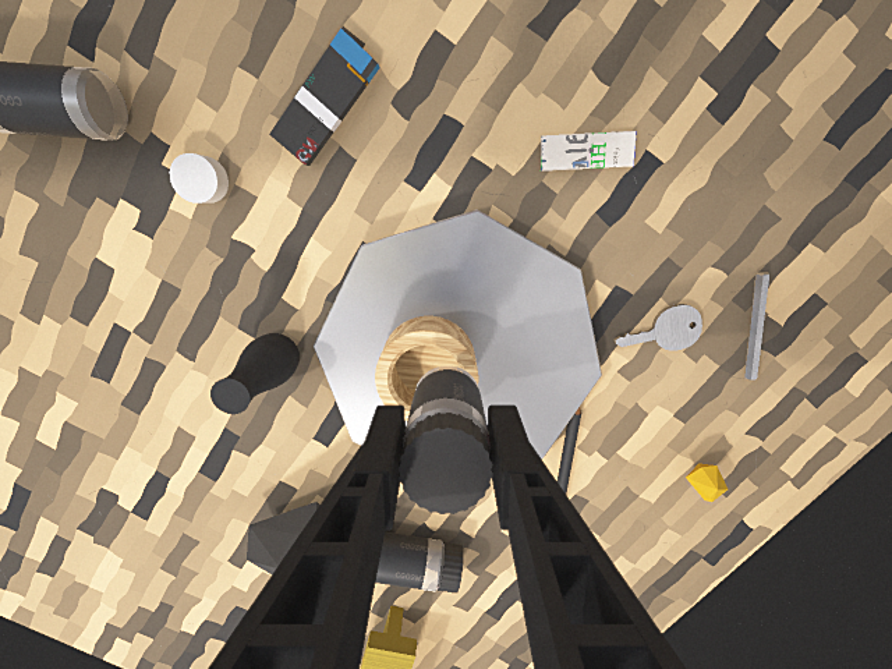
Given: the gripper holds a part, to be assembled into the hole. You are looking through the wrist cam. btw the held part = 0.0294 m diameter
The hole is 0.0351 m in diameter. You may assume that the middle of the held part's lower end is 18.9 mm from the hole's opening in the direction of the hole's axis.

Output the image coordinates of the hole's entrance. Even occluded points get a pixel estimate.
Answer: [426, 380]

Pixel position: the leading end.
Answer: [447, 395]

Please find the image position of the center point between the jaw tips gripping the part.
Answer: [446, 428]

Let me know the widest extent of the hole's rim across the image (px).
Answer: 71 px

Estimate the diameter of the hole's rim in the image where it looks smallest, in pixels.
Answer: 65 px

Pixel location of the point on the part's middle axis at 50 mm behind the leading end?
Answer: [446, 446]

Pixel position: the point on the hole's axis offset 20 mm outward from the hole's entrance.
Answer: [424, 398]

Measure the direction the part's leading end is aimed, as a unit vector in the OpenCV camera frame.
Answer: [0.01, -0.19, 0.98]

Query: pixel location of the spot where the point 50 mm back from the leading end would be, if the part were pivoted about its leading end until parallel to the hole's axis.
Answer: [448, 460]

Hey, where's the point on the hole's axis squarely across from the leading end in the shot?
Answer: [424, 397]

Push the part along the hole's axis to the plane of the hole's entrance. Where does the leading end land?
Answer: [447, 379]

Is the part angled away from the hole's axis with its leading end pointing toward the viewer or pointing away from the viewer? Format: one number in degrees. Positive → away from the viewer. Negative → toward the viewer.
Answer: 6

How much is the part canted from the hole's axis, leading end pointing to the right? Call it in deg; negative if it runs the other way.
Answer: 1
